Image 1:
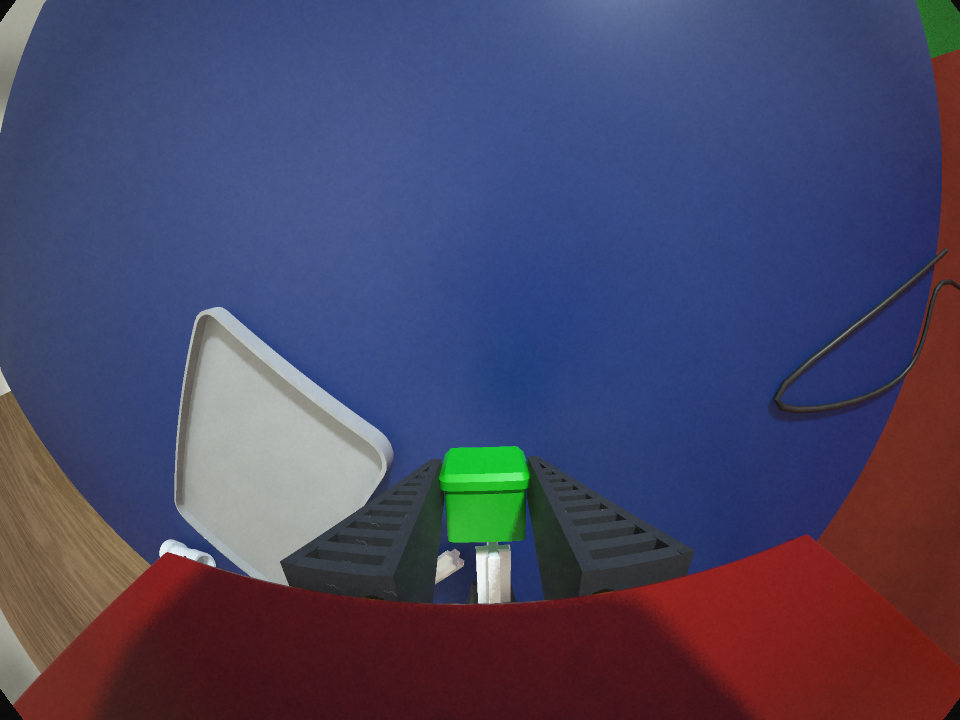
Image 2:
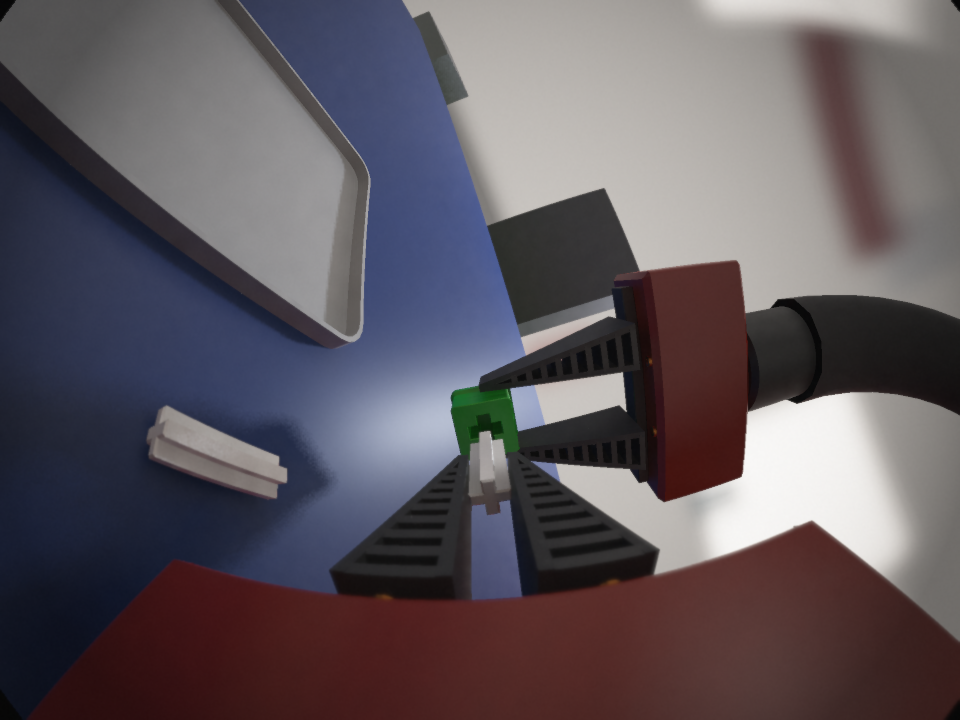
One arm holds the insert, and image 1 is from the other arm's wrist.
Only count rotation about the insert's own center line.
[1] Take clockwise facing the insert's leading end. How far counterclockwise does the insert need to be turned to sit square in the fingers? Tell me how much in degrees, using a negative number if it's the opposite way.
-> 6
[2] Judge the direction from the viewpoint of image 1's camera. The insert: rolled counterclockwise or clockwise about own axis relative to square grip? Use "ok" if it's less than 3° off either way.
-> clockwise
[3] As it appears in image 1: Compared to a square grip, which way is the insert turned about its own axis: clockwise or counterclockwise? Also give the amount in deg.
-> clockwise, 6°
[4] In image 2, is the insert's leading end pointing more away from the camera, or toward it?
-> away
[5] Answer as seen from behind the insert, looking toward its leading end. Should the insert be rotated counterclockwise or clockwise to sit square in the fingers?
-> clockwise
